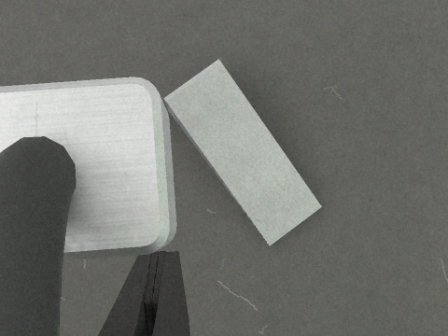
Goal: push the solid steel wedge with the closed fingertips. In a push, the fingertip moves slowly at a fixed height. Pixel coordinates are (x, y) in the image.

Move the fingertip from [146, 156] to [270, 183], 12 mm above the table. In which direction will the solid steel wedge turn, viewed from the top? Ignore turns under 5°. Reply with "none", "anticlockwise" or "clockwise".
anticlockwise
